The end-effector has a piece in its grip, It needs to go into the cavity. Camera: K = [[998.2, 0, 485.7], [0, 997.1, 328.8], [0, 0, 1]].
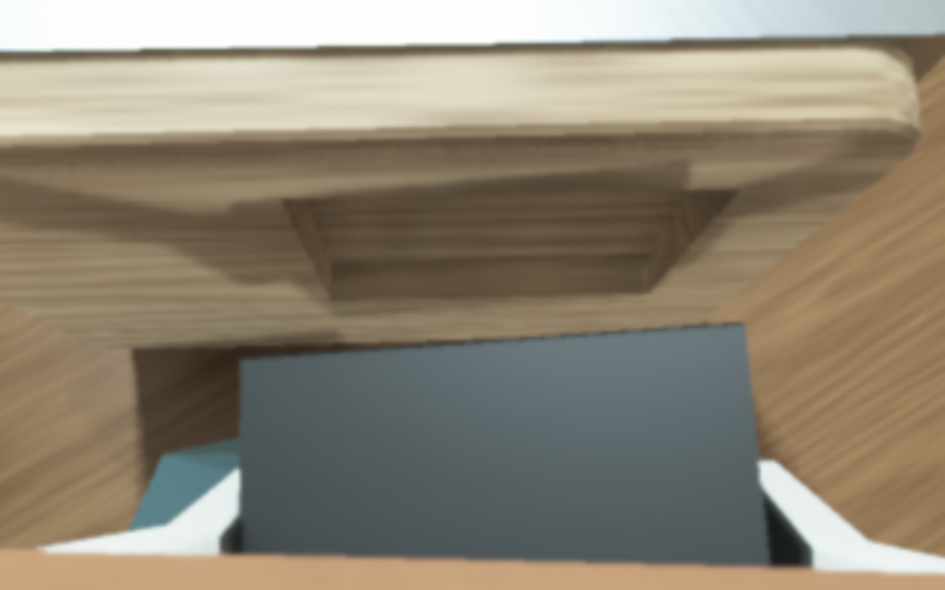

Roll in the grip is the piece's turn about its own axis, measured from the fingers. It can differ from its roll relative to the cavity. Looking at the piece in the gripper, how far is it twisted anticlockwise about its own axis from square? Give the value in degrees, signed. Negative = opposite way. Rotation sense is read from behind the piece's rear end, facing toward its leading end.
6.7
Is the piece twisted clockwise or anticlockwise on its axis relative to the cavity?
anticlockwise
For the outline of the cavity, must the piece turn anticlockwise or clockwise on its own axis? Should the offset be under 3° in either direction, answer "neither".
clockwise
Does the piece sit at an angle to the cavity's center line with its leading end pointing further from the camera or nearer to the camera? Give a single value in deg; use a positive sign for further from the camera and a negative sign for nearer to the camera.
2.8
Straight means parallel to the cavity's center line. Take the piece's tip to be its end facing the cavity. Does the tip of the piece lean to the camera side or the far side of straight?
It leans to the far side, by 2.8°.
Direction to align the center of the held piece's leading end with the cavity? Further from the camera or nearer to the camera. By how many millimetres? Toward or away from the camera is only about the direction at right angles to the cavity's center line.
16 mm further
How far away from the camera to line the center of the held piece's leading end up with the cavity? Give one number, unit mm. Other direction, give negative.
16
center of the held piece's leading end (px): (514, 384)
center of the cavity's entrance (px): (500, 255)
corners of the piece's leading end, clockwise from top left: (241, 356), (744, 320), (707, 404), (368, 425)
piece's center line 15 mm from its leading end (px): (519, 503)
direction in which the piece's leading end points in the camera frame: [-0.04, -0.97, 0.24]
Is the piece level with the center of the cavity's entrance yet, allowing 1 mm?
no
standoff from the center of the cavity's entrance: 22 mm
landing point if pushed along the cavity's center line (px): (507, 222)
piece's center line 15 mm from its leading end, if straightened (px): (519, 504)
